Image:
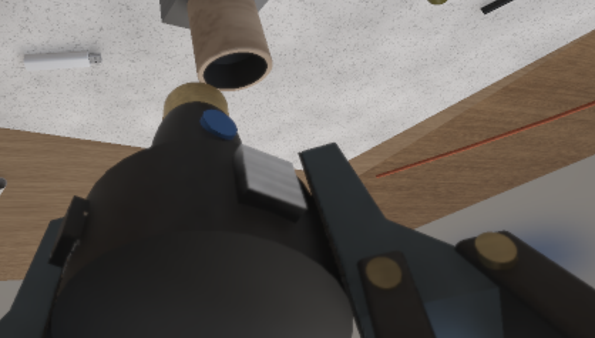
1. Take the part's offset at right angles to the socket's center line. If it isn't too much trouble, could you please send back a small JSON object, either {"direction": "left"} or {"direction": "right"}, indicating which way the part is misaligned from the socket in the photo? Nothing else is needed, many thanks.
{"direction": "left"}
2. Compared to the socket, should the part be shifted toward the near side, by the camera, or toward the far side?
Toward the far side, 8.7 mm.
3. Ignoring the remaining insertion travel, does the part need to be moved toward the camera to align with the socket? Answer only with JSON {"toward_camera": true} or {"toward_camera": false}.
{"toward_camera": false}
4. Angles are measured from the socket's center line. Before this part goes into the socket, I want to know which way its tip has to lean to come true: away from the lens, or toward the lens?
Toward the lens
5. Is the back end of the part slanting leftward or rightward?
It slants leftward.
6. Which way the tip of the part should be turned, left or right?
It should be turned to the left.
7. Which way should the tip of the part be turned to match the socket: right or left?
Left
